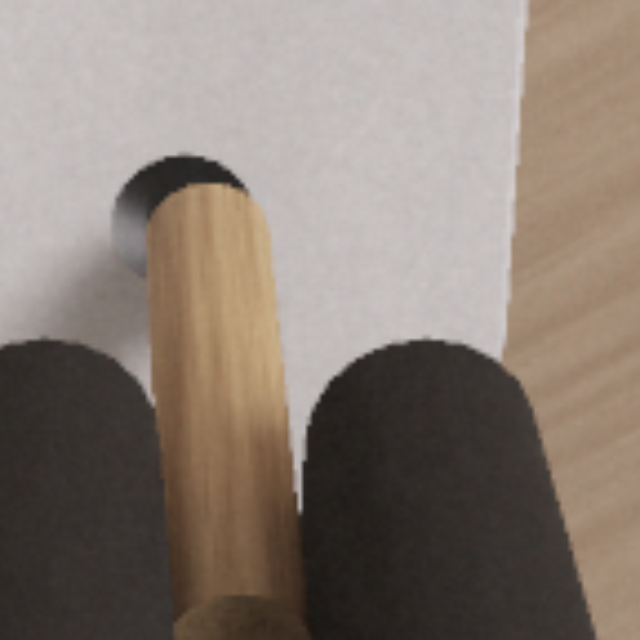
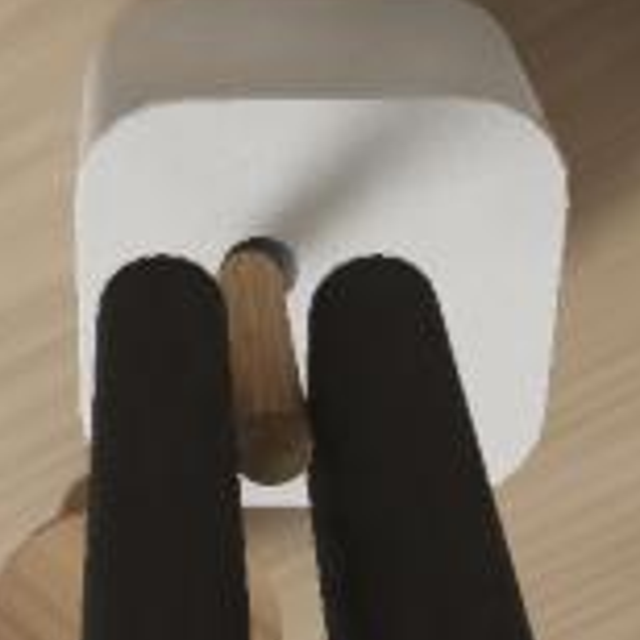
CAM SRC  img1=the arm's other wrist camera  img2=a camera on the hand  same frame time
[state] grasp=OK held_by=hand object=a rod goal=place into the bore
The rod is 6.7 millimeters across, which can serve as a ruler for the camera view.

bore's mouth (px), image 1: (183, 222)
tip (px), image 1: (207, 239)
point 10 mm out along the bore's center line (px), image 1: (190, 301)
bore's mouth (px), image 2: (259, 272)
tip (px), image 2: (247, 283)
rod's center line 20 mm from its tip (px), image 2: (259, 364)
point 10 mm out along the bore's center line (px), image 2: (264, 319)
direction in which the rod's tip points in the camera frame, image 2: [-0.01, -0.41, 0.91]
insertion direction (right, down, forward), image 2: [0.00, -0.50, 0.87]
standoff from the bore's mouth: 2.2 mm
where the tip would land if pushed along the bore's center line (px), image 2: (246, 273)
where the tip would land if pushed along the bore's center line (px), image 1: (205, 221)

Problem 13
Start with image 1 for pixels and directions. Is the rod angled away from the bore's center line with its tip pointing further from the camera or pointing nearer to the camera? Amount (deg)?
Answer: 6° nearer

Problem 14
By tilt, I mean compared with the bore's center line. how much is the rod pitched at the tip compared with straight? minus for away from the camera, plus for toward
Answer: +6°

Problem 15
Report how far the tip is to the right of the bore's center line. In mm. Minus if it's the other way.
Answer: 1.2

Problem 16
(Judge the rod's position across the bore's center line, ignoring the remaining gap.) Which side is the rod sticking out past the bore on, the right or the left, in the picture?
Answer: right

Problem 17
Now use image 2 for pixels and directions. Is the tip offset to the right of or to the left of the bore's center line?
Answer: left

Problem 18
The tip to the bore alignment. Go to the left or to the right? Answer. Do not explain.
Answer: right
